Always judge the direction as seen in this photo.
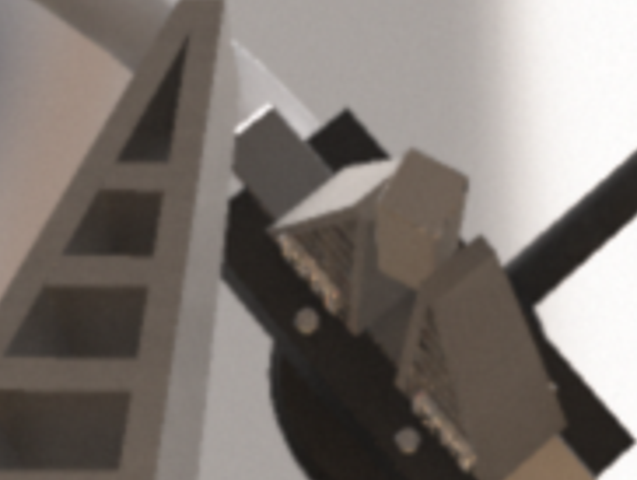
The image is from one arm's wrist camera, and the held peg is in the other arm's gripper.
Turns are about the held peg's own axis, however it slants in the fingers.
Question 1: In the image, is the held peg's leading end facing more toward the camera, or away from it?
Toward
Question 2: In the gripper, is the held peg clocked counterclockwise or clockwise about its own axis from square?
Counterclockwise
